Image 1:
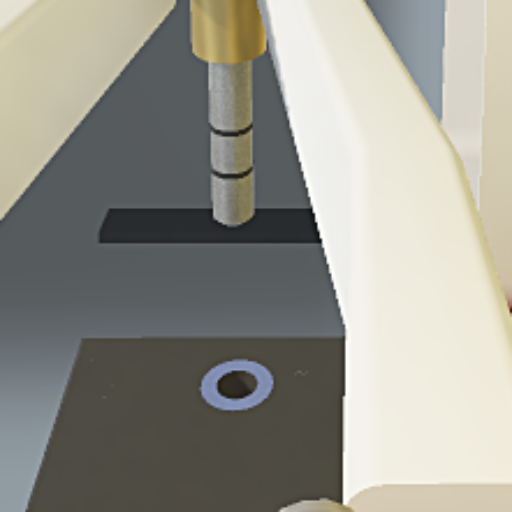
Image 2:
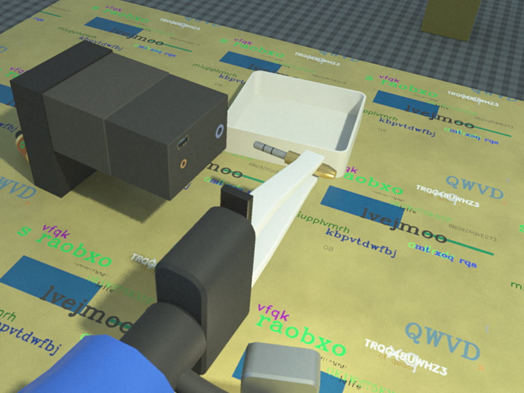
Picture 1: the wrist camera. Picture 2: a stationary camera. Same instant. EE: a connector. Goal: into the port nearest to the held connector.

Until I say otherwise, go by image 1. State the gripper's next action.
Move the connector 0.7 mm toward the camera. Then slide it straight in.

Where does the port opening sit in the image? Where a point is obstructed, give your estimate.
(237, 384)

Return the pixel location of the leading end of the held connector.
(233, 217)

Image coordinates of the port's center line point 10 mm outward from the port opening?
(235, 336)

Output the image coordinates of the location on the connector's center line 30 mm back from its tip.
(229, 47)

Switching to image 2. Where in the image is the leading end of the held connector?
(254, 144)

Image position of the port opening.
(219, 131)

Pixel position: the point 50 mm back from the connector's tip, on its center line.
(310, 165)

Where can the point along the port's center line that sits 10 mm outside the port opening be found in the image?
(229, 135)

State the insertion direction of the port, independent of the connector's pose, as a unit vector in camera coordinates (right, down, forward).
[-0.87, -0.36, 0.32]

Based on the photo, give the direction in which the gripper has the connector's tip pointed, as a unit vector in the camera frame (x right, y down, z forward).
[-0.87, -0.36, 0.32]

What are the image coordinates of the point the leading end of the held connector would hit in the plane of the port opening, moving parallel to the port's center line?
(220, 130)

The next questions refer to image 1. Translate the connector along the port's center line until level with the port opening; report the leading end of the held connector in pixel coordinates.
(237, 381)
